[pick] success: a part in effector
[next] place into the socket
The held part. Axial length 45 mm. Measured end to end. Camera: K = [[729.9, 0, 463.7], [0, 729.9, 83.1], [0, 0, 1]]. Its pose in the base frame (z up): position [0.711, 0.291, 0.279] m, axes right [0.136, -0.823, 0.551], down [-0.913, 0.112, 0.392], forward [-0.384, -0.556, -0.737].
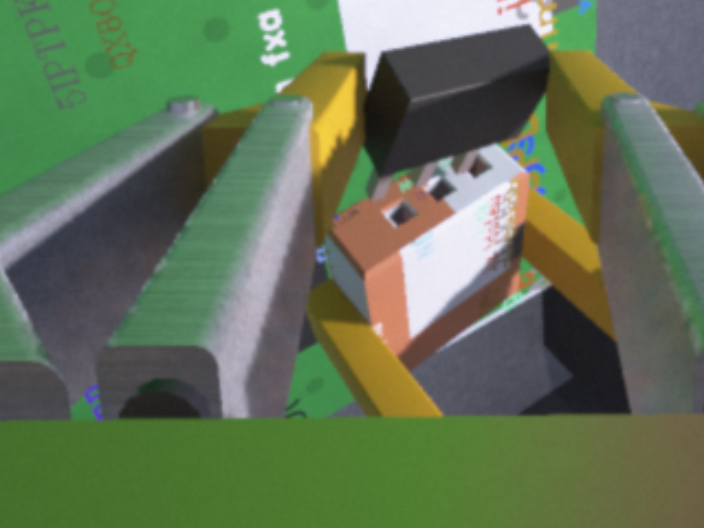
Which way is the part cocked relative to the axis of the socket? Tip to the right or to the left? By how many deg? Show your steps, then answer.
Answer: Tip at (418, 180)
30 mm back along its center line: (453, 104)
If it were straight, that would be at (412, 93)
The difference has a component of 40.6 px to the right
At about 4.61 px/mm, that's 40.6 / 4.61 = 8.8 mm
Its rear end leans asin(8.8 / 30) = 17° that way, so its tip points to the left
Answer: 17 deg left

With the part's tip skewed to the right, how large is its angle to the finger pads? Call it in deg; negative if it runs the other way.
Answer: -17

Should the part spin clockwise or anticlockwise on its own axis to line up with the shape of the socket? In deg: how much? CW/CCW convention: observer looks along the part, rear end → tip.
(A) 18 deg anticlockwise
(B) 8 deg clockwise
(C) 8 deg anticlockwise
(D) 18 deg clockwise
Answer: C

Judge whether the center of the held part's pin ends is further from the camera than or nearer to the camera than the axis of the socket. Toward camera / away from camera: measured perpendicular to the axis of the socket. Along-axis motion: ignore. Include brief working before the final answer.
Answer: Tip at (418, 180), socket at (438, 188)
Gap along the axis ≈ 5.5 mm
Pushed straight in, it lands at (418, 194)
Its miss has a component of 5.0 px nearer to the camera
Scale that way ≈ 3.15 px/mm
Offset = 5.0 / 3.15 = 1.6 mm
Answer: nearer

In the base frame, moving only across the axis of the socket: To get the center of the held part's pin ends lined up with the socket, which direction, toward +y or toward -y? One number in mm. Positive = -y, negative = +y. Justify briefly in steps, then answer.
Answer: Move to the right ≈ 5.0 mm, along [0.16, -0.86, 0.49]
Move further from the camera ≈ 1.6 mm, along [0.34, -0.42, -0.84]
y: 5.0 × -0.86 + 1.6 × -0.42 = -5.0 mm
Answer: +5.0

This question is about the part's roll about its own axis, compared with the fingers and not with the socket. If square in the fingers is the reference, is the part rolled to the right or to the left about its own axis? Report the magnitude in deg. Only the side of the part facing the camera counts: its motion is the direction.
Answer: 29 deg right

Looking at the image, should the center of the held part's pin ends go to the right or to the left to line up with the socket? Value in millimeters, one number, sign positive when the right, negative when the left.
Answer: +5.0

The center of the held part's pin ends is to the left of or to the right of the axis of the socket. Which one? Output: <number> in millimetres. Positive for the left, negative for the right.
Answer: +5.0

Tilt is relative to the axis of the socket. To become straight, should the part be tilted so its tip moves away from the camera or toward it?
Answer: It should be tilted so its tip moves toward the camera.

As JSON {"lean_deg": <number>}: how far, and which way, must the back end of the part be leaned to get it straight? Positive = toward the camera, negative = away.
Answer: {"lean_deg": -6}

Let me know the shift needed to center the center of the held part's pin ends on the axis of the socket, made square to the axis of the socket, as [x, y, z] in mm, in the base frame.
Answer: [1.3, -5.0, 1.1]

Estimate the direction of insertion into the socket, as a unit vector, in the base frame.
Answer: [-0.93, -0.30, -0.23]
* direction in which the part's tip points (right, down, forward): [-0.30, 0.64, 0.71]
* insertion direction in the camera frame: [0.00, 0.73, 0.69]
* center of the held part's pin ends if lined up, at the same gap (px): (438, 174)
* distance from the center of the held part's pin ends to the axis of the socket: 5.3 mm
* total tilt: 18 deg
